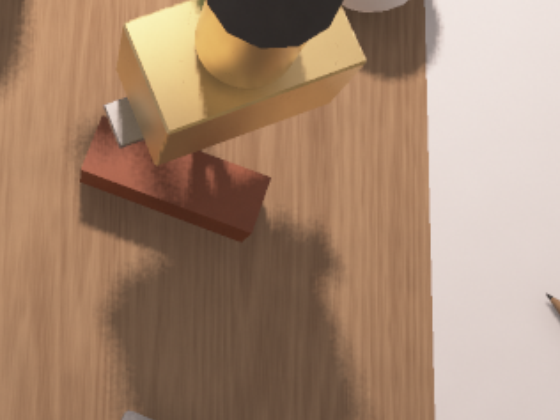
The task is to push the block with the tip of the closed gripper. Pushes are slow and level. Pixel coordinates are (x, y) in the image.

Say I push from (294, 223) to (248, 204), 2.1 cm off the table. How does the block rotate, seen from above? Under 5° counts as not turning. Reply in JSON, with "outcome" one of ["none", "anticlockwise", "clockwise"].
{"outcome": "none"}
